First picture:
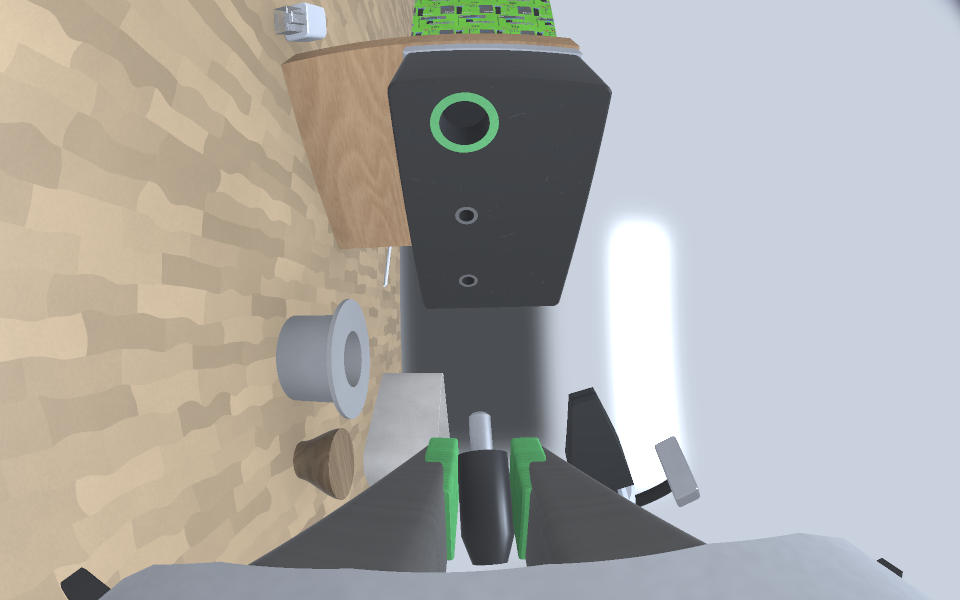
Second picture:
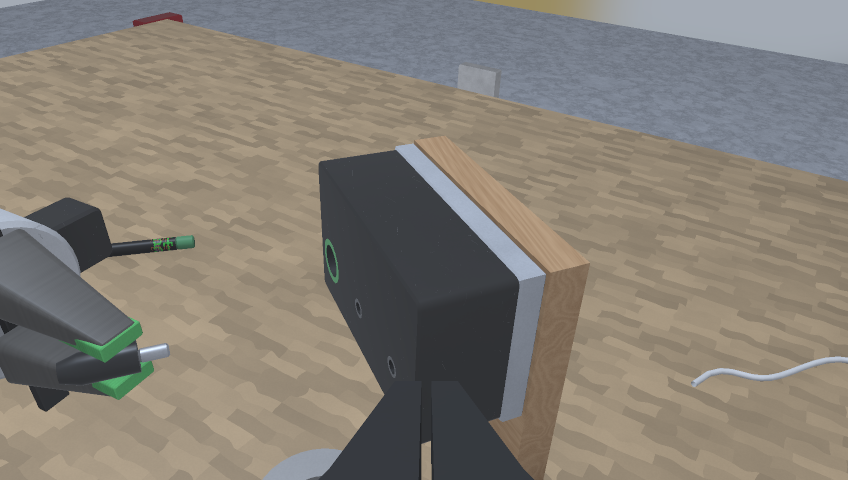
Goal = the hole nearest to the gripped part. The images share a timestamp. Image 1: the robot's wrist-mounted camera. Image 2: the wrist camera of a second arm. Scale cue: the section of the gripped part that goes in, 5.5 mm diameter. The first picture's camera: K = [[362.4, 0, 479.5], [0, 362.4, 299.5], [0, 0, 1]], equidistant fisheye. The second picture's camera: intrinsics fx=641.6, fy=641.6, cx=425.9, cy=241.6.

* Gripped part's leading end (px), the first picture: x=479, y=414
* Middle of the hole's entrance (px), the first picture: x=466, y=215
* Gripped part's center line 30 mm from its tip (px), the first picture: x=487, y=531
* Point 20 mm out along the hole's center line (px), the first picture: x=467, y=252
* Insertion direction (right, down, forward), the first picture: [-0.03, -0.80, 0.60]
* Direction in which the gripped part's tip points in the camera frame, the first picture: [-0.07, -0.80, 0.60]
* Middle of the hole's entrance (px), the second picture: x=358, y=308
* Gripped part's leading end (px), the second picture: x=169, y=349
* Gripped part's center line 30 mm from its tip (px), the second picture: x=82, y=368
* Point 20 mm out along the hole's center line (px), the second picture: x=313, y=319
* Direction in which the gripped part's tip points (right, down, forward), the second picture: [0.91, -0.17, 0.39]
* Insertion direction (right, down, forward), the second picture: [0.91, -0.19, 0.37]
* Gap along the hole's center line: 77 mm
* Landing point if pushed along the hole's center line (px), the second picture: x=358, y=304
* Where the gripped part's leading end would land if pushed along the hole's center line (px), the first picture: x=472, y=215
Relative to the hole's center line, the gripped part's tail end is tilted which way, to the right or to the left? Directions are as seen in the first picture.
Right
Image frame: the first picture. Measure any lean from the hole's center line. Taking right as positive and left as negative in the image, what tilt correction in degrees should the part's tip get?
2°
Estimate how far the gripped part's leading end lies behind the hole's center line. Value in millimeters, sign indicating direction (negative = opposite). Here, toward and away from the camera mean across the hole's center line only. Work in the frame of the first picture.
0
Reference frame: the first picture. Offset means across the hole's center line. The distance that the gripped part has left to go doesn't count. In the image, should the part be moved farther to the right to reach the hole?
No
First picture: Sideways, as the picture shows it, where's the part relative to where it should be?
Too far right
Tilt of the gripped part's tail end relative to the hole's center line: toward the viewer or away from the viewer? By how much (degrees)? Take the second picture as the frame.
Toward, 1°
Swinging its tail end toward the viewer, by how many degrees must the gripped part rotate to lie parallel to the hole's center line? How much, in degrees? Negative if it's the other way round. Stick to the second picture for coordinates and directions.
-1
